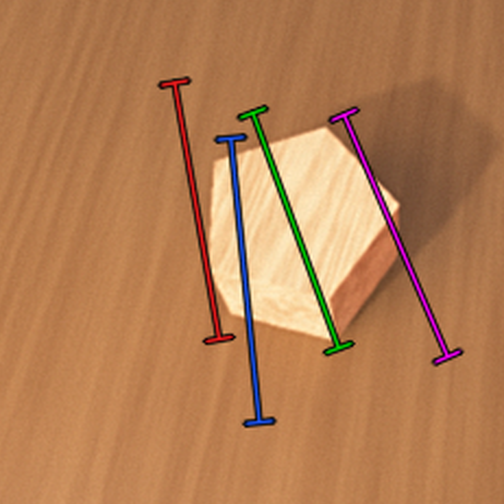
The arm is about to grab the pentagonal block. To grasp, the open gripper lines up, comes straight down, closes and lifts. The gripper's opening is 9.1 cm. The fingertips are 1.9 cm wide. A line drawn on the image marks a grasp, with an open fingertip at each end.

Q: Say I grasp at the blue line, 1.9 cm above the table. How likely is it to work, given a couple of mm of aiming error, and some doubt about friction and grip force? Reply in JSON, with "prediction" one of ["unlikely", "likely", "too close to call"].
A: {"prediction": "likely"}
